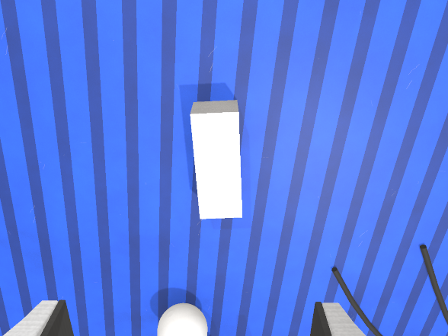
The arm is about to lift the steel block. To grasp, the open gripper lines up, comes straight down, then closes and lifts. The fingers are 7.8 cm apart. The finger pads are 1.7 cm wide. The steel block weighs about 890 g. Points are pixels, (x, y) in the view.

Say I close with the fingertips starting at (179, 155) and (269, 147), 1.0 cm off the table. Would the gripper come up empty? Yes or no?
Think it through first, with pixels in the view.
Way in: clear.
The fingers overlap it by 2.2 cm from their tips.
Width at the pads: 3.7 cm
Once gripped, the pads press on it head-on.
Weight: about 890 g
Center of mass: (218, 160), 0.5 cm horizontally from the middle of where it's gripped
The pads can hold that.
Answer: No
